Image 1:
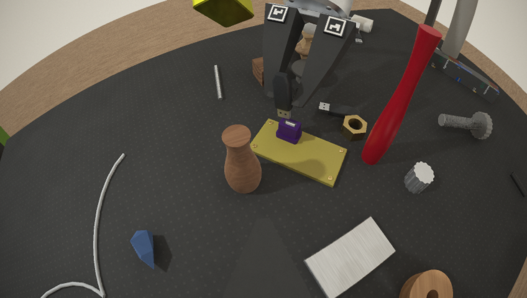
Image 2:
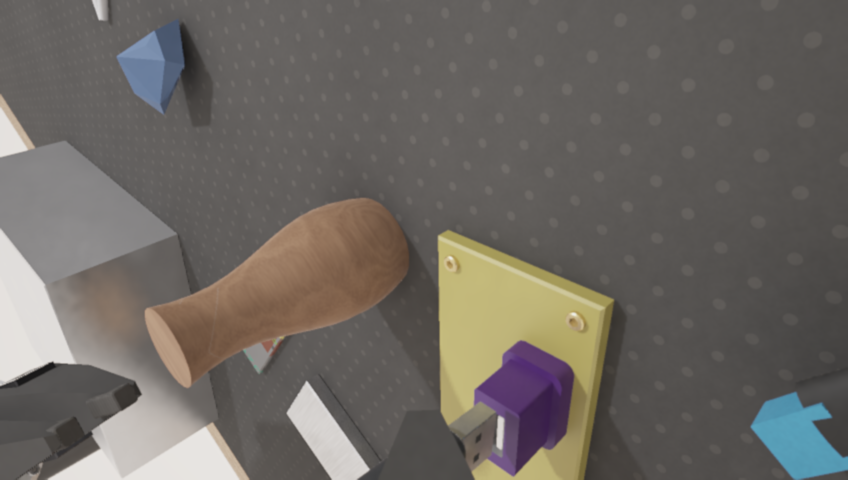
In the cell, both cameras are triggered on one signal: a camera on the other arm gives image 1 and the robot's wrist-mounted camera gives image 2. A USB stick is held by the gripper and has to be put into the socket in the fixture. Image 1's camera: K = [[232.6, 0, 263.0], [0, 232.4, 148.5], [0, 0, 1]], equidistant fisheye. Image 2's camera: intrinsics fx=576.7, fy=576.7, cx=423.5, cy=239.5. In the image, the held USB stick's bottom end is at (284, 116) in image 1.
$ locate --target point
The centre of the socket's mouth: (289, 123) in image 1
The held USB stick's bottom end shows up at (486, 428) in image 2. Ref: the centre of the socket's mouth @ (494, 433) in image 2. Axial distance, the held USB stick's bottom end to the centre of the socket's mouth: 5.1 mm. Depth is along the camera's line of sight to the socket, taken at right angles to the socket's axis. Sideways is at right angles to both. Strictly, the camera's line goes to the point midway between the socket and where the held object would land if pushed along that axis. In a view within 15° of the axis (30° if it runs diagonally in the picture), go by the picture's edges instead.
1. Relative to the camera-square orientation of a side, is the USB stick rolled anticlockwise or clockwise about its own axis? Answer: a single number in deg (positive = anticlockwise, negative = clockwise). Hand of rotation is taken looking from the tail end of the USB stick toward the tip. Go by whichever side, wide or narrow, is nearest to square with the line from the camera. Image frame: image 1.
-28
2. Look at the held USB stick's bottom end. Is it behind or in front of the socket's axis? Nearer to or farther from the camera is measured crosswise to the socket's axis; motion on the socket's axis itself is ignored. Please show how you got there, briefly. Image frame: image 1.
Image 1: tip at (284, 116), socket at (289, 123)
Image 2: tip at (486, 428), socket at (494, 433)
Let g be the gap along the axis, d the offset away from image 1's camera, and s the offset to the right in image 1
s ≈ -5.8 mm
In image 1 it looks 6.2 mm out along the axis: 0.68 g + 0.74 d + 0.01 s = 6.2
In image 2 it looks 0.6 mm out along the axis: 0.84 g - 0.41 d + 0.36 s = 0.6
Solving: g = 5.1 mm, d = 3.8 mm
Answer: behind
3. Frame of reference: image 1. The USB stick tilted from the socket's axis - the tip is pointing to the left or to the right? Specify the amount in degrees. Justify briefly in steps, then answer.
Tip at (284, 116)
30 mm back along its center line: (282, 91)
If it were straight, that would be at (285, 92)
The difference has a component of 3.2 px to the left
At about 1.15 px/mm, that's 3.2 / 1.15 = 2.8 mm
Its tail end leans asin(2.8 / 30) = 5° that way, so its tip points to the right
Answer: 5° right
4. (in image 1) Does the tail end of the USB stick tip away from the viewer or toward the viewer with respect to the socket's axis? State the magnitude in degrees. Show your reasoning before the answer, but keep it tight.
If it were straight, the USB stick would be seen about 44° from end-on
It's seen about 46° from end-on
Its tail end leans 46 - 44 = 2° away from the viewer, so its tip points toward the viewer
Answer: 2° away
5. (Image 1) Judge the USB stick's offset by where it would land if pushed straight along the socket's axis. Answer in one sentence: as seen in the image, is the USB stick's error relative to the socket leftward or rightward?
Its error is leftward.
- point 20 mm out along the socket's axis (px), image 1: (291, 108)
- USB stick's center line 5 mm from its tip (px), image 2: (471, 440)
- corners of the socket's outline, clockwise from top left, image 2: (486, 407), (504, 419), (502, 458), (485, 446)
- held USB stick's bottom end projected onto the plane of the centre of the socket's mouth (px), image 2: (500, 414)
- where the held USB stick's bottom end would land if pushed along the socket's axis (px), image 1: (284, 120)
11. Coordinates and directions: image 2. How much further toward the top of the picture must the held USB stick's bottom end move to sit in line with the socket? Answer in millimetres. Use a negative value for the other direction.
-2.0
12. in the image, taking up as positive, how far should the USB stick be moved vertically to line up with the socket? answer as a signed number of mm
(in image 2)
-2.0 mm
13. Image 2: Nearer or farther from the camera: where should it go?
farther
